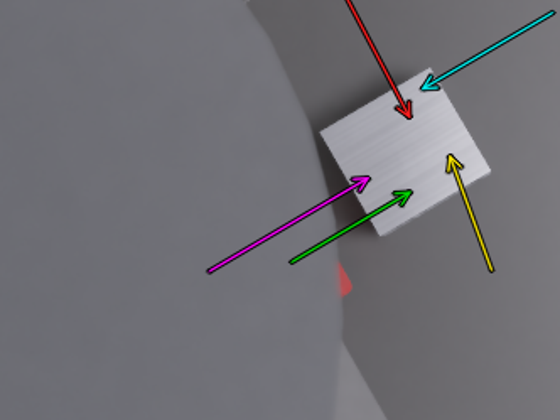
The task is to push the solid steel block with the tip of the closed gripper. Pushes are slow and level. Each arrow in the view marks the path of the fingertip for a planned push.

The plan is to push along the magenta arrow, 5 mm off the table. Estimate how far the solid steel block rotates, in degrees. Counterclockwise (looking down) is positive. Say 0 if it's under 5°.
0
